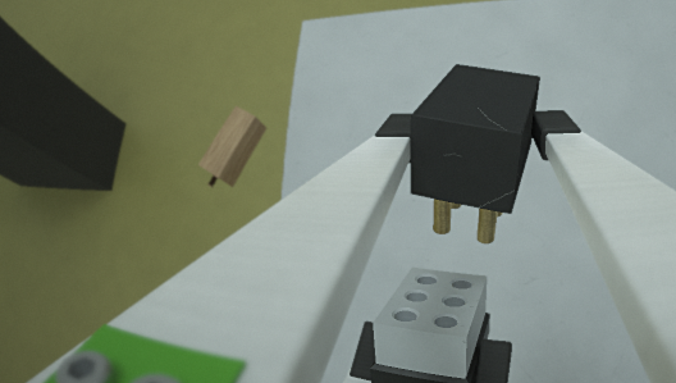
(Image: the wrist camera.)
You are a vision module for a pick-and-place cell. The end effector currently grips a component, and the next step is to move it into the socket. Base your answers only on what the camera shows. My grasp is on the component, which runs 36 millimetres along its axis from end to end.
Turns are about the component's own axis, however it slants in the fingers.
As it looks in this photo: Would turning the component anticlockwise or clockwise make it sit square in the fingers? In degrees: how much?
anticlockwise, 14 degrees
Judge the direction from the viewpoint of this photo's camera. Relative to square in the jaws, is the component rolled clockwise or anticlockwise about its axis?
clockwise
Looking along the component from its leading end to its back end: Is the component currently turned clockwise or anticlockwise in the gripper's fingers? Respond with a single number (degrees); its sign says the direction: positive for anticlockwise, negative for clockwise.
14
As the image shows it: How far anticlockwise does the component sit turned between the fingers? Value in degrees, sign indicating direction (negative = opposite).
-14
